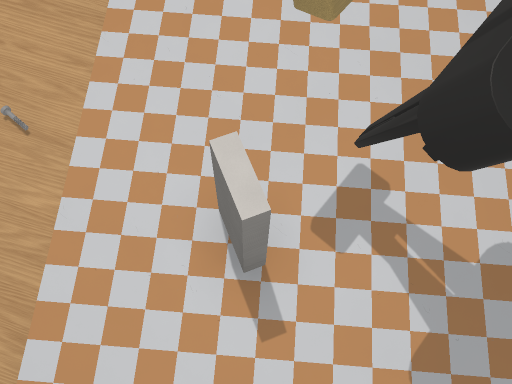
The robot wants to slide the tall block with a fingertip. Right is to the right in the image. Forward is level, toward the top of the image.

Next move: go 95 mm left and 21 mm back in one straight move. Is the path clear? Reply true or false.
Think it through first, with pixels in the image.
Path of the gripper's tip: (362, 137) to (221, 164)
Height above the table: 62 mm to 62 mm
After 79 mm, a finger hits the tall block at (237, 166).
Answer: false
